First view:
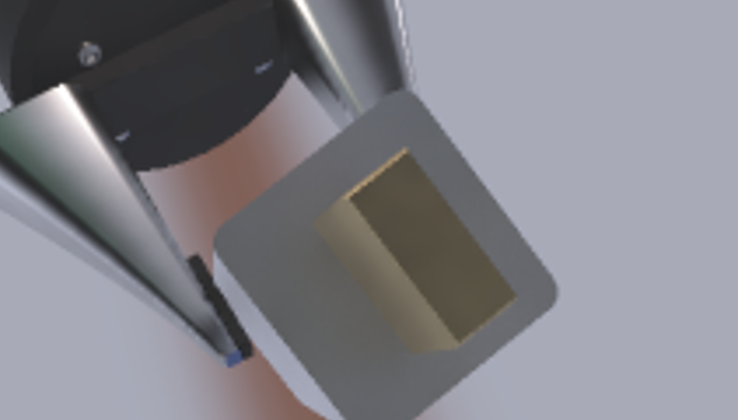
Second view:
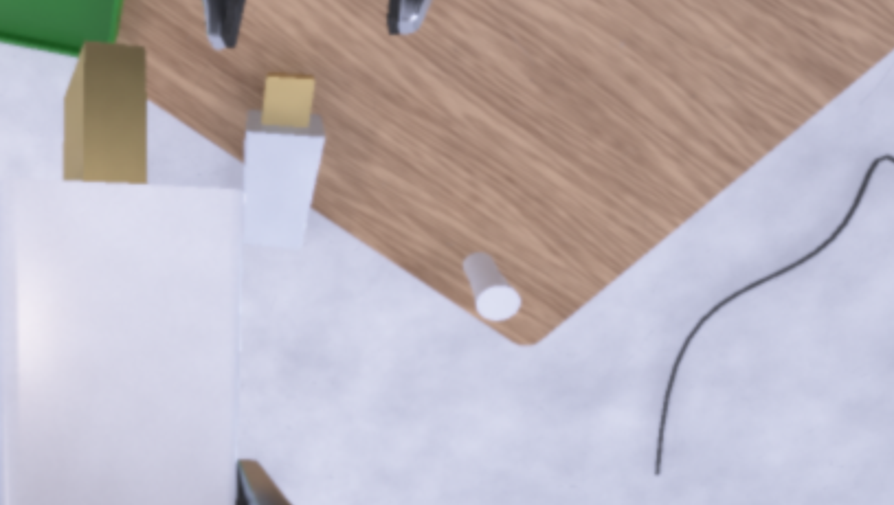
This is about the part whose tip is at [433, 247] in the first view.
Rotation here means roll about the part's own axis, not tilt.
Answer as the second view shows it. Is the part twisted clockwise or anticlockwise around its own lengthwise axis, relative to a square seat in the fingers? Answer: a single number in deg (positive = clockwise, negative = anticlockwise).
+11.0

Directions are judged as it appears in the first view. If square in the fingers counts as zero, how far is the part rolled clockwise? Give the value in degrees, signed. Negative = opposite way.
-11.0

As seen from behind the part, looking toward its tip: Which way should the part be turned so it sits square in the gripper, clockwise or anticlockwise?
anticlockwise

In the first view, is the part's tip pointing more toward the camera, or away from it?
toward

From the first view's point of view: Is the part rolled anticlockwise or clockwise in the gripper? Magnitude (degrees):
anticlockwise, 11.0°
